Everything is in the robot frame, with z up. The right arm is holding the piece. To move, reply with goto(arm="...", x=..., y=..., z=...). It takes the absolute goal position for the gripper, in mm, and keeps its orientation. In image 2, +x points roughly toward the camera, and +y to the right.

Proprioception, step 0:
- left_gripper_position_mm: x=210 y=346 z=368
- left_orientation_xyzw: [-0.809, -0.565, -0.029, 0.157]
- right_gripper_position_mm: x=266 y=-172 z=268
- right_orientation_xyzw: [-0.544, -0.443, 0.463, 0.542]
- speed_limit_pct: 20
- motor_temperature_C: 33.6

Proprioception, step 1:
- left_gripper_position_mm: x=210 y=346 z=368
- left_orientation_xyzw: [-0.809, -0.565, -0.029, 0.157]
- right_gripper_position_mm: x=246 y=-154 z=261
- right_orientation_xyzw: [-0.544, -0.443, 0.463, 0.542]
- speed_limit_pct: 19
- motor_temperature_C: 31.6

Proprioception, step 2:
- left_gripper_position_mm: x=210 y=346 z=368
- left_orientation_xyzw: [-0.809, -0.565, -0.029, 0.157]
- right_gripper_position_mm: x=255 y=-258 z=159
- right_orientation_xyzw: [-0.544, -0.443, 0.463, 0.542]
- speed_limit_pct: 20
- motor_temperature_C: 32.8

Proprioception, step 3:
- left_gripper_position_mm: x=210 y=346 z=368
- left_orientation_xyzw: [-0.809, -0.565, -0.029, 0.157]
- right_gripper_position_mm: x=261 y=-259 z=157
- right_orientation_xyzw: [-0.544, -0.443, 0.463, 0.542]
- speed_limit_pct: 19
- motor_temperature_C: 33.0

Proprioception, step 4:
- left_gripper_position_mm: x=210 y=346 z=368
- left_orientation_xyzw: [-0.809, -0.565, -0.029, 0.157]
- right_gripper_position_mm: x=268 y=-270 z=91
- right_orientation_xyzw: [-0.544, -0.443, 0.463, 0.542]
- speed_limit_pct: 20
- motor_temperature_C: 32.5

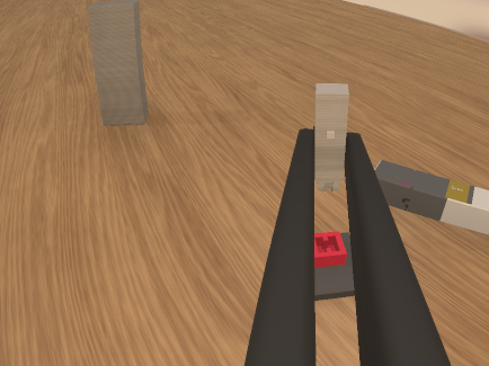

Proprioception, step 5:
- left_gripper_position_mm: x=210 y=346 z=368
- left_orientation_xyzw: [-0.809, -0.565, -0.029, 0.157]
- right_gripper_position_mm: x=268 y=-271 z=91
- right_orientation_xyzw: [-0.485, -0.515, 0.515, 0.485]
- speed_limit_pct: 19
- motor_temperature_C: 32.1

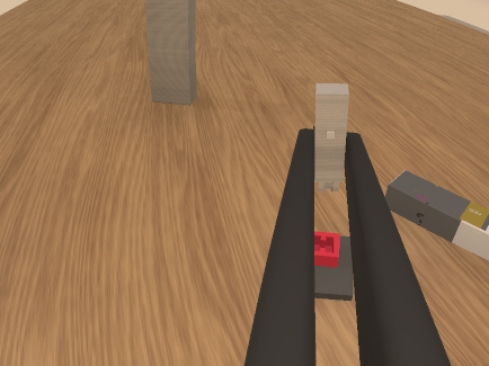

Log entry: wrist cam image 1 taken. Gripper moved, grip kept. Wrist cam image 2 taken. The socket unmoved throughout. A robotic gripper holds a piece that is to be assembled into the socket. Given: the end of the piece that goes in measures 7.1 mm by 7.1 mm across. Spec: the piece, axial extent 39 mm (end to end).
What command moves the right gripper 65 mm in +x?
goto(arm="right", x=333, y=-271, z=91)

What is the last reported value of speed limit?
19%
